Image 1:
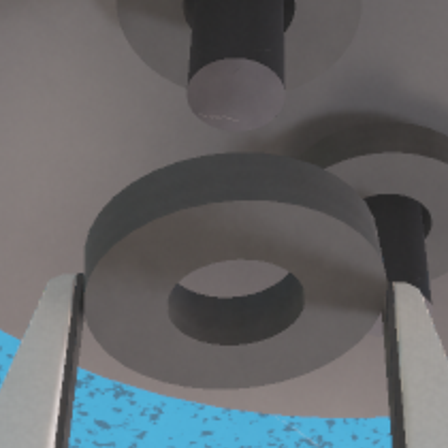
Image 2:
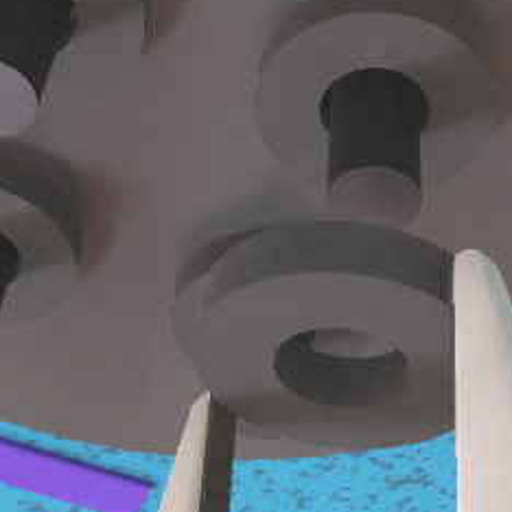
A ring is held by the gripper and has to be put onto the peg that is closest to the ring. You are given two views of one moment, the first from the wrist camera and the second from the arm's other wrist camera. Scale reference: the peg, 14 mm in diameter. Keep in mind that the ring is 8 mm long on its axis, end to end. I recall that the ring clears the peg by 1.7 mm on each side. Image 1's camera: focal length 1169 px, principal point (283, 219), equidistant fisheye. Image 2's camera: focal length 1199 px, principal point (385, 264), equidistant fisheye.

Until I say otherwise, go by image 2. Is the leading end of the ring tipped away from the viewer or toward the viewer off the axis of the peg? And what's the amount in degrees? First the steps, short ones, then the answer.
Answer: If it were straight, the ring would be seen about 49° from end-on
It's seen about 53° from end-on
Its rear end leans 53 - 49 = 4° away from the viewer, so its leading end points toward the viewer
Final answer: toward, 4°
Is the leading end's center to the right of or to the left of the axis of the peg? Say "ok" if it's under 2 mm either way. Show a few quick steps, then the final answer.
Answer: Leading end at (348, 318), peg at (373, 201)
Gap along the axis ≈ 25.6 mm
Pushed straight on, it lands at (351, 183)
Its miss has a component of 22.5 px to the left
Scale that way ≈ 6.91 px/mm
Offset = 22.5 / 6.91 = 3.3 mm
Final answer: left
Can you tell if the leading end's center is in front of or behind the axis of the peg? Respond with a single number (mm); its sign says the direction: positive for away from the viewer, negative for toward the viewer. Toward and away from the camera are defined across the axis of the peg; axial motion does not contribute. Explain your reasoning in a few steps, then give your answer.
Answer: Image 2: leading end at (348, 318), peg at (373, 201)
Image 1: leading end at (231, 255), peg at (235, 95)
Let g be the gap along the axis, d the offset away from image 2's camera, and s the offset to the right in image 2
s ≈ -3.3 mm
In image 2 it looks 15.1 mm out along the axis: 0.69 g + 0.72 d + 0.01 s = 15.1
In image 1 it looks 20.7 mm out along the axis: 0.67 g - 0.56 d - 0.49 s = 20.7
Solving: g = 25.6 mm, d = -3.5 mm
Final answer: -3.5
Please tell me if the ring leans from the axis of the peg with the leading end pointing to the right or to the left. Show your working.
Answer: Leading end at (348, 318)
10 mm back along its center line: (340, 382)
If it were straight, that would be at (346, 379)
The difference has a component of 5.8 px to the left
At about 8.08 px/mm, that's 5.8 / 8.08 = 0.7 mm
Its rear end leans asin(0.7 / 10) = 4° that way, so its leading end points to the right
Final answer: right
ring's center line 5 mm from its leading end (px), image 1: (234, 285)
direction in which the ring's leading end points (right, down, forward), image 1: [-0.10, -0.74, 0.66]
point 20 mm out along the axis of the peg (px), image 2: (373, 304)
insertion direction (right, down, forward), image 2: [0.00, -0.73, 0.69]
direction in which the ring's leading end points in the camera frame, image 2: [0.07, -0.77, 0.64]
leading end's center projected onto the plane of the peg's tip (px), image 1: (235, 120)
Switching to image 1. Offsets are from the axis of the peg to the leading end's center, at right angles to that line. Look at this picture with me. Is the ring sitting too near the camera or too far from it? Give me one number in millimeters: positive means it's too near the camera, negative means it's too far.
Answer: -4.9 mm
